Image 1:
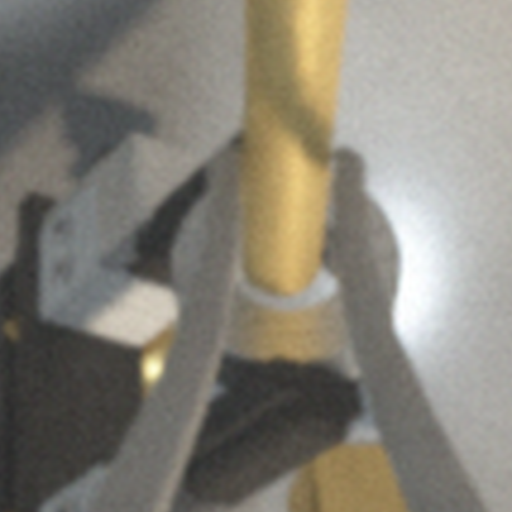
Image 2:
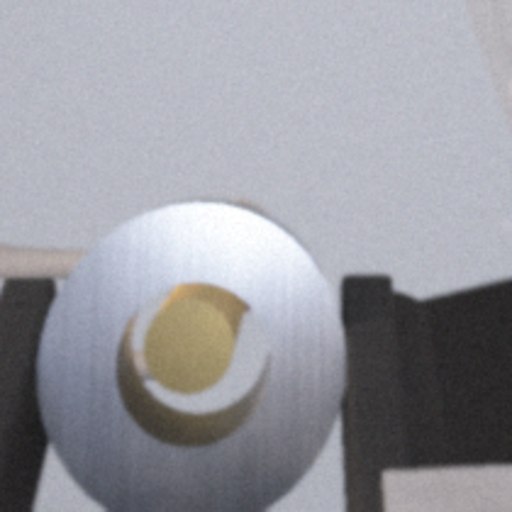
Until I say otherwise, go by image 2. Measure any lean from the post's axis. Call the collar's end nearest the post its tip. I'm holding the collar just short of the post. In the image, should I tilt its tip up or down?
Up
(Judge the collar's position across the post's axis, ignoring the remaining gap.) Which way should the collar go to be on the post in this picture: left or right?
left
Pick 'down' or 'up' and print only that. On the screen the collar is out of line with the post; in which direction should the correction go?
down
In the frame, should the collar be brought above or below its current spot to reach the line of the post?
Below
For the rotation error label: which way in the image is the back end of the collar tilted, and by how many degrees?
Right, 2°
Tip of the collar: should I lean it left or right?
Right.
